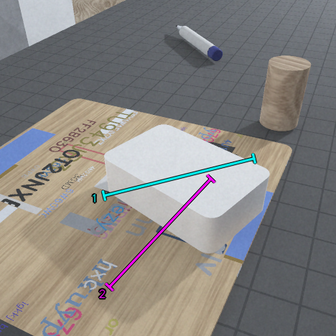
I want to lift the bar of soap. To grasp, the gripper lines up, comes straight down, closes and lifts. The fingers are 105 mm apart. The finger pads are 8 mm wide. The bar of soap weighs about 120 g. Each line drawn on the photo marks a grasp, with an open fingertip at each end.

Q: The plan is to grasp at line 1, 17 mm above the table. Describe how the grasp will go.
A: It's held firmly, and lifts cleanly.
